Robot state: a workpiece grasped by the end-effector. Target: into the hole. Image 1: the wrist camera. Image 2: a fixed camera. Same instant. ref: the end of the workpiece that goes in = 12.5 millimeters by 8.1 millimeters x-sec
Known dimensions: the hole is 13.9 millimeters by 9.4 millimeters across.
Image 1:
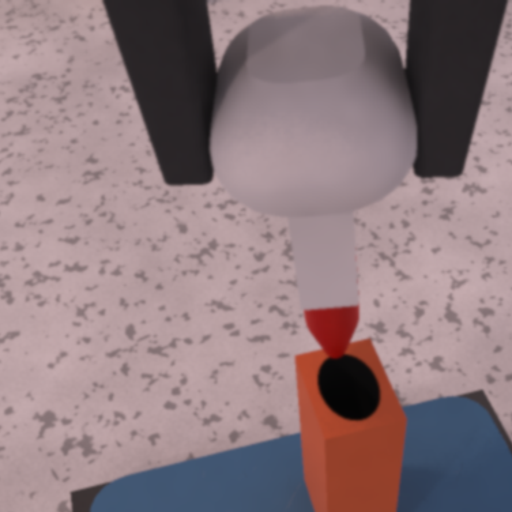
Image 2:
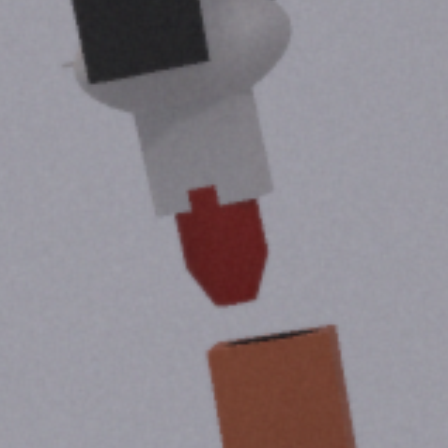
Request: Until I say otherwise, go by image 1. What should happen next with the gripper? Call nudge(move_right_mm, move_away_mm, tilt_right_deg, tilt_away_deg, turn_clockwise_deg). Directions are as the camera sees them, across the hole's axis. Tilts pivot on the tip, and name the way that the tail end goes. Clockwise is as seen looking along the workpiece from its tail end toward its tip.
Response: nudge(2.1, -3.7, 3, -1, -14)
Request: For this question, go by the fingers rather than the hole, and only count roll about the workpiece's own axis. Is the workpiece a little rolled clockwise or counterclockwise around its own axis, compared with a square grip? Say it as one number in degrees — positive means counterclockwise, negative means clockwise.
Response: 1
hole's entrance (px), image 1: (348, 386)
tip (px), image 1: (335, 343)
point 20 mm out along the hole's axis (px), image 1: (349, 291)
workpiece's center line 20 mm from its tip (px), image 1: (324, 237)
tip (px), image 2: (236, 302)
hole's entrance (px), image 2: (271, 337)
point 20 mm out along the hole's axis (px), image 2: (248, 201)
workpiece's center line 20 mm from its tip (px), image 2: (207, 168)
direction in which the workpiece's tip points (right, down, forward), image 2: [0.23, 0.97, 0.11]
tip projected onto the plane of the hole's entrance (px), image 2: (242, 342)
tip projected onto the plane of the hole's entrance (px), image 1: (335, 368)
